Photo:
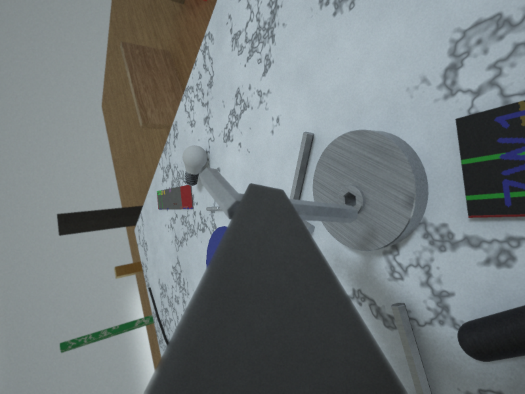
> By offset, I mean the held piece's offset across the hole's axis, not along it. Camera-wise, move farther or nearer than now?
Farther
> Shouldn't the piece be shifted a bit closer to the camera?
No
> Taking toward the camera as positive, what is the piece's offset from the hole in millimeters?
16.3 mm
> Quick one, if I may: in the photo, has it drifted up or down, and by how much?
Down, 6.2 mm
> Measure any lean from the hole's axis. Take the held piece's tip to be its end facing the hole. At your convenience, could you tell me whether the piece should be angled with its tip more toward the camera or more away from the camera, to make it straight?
Toward
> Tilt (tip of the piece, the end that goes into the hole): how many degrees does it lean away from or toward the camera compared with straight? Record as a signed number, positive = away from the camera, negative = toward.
3°
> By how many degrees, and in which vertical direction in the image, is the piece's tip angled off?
9° down
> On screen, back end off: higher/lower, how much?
Higher, 9°
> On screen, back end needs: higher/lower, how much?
Lower, 9°
